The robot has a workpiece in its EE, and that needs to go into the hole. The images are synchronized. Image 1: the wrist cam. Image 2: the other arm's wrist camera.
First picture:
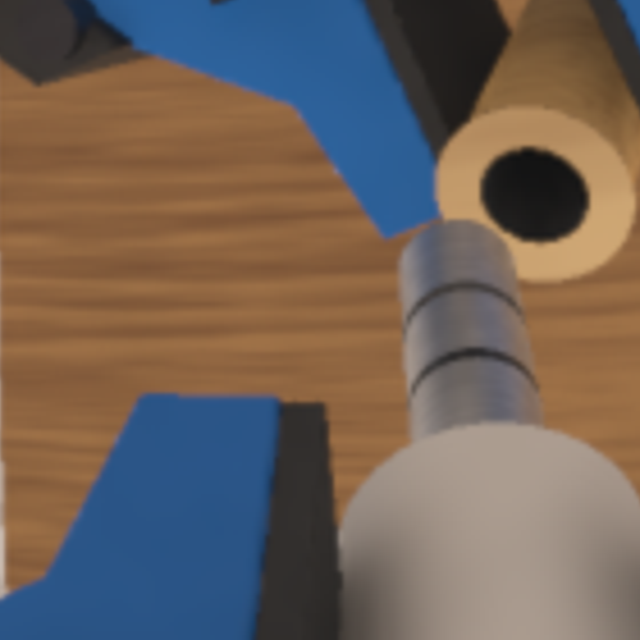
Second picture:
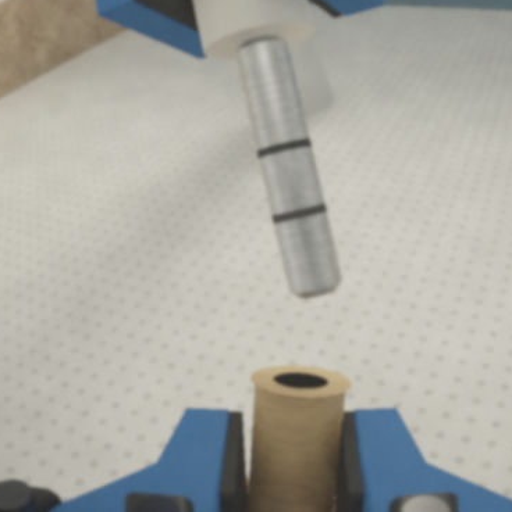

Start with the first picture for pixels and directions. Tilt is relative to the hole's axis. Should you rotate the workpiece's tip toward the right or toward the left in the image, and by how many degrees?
Toward the right, 13°

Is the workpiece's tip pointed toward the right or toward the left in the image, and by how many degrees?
Toward the left, 13°

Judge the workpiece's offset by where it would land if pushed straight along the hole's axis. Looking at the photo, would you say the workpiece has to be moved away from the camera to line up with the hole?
Yes

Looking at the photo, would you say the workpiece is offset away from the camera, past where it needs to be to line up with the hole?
No

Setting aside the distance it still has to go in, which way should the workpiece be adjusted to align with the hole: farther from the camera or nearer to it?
Farther

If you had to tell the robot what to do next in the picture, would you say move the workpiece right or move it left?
I'd say move it right.

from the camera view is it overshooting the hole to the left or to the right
to the left

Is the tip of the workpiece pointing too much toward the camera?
No
